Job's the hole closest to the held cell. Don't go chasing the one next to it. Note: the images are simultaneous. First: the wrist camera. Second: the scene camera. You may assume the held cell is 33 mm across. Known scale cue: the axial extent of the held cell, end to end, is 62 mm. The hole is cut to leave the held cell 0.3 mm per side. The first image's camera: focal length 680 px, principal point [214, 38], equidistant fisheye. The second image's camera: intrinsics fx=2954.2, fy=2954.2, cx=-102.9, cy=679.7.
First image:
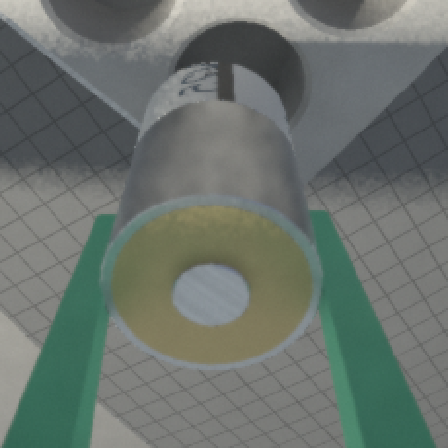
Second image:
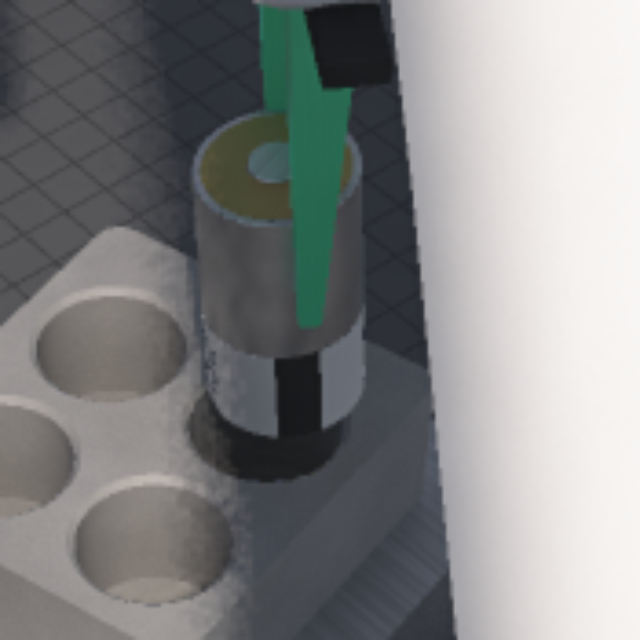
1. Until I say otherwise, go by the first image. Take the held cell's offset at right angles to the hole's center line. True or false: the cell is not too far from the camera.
False
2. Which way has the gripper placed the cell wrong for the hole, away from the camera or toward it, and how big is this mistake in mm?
Away from the camera, 2.5 mm.
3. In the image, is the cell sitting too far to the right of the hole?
No
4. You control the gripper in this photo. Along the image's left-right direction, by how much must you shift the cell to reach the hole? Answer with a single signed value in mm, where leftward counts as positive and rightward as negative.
-6.5 mm
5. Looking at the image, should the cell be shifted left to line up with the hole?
No
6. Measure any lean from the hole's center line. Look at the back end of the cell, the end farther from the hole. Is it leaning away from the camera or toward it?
Toward it
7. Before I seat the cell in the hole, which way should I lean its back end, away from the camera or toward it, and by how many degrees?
Away from the camera, by 4 degrees.
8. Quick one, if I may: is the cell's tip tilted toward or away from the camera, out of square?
Away
